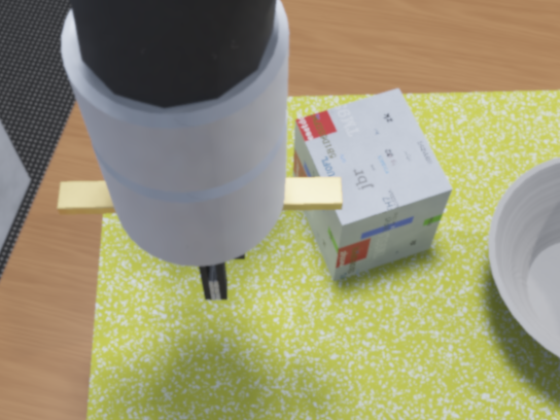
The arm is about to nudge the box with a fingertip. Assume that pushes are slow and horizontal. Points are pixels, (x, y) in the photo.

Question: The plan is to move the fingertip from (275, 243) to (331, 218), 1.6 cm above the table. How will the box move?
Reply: It slides along with almost no turn.

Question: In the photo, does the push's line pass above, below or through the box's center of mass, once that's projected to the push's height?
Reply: Through it

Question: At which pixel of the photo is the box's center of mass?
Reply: (365, 186)

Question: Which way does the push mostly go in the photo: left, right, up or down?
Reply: right
